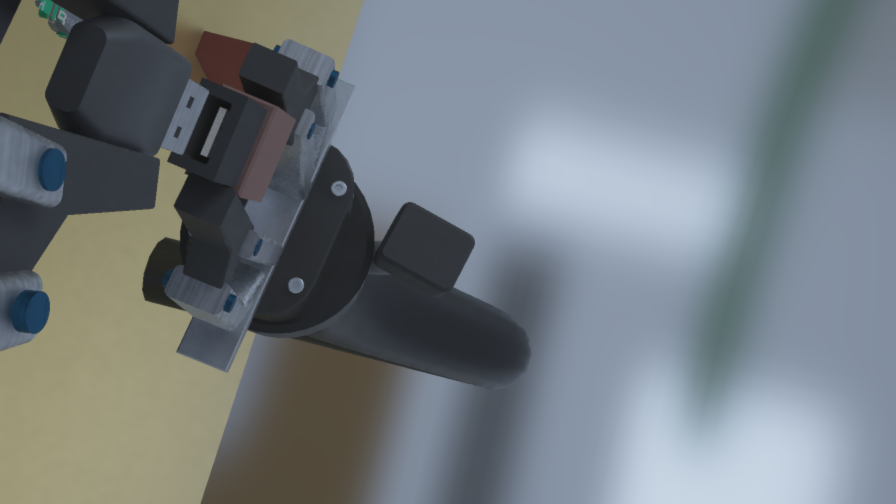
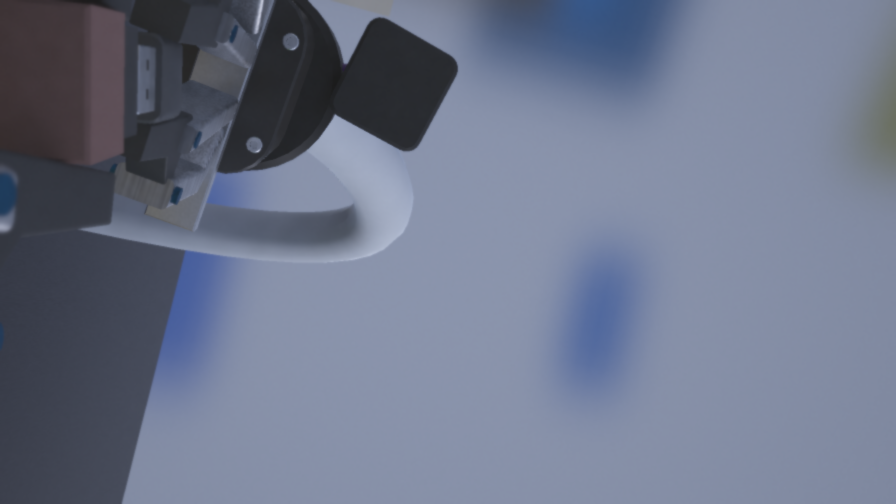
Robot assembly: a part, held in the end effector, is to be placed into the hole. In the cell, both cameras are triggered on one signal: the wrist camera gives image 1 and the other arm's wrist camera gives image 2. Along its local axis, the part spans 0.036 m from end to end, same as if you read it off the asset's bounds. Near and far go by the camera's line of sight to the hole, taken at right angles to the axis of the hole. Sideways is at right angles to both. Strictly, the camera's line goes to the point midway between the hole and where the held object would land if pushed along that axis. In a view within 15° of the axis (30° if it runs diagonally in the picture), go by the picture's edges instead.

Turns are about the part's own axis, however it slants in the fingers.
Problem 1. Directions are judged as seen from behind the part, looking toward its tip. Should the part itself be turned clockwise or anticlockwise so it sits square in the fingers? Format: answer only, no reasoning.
anticlockwise
